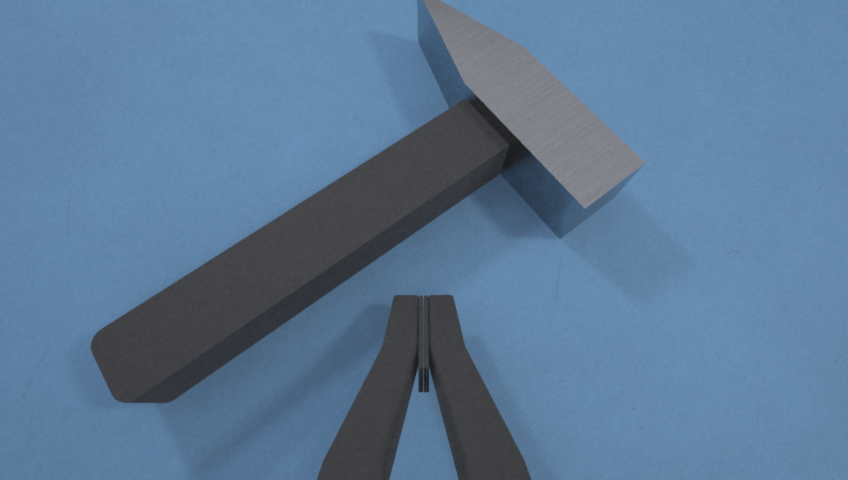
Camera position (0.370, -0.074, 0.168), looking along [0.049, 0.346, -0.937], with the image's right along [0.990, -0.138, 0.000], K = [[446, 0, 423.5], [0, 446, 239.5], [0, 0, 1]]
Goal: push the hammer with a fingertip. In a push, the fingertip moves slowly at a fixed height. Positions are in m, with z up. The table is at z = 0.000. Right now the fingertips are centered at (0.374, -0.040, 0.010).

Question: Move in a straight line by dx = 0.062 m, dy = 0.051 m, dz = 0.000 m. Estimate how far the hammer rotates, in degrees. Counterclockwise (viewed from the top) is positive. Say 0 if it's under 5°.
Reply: 25

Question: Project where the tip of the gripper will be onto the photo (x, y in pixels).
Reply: (558, 161)
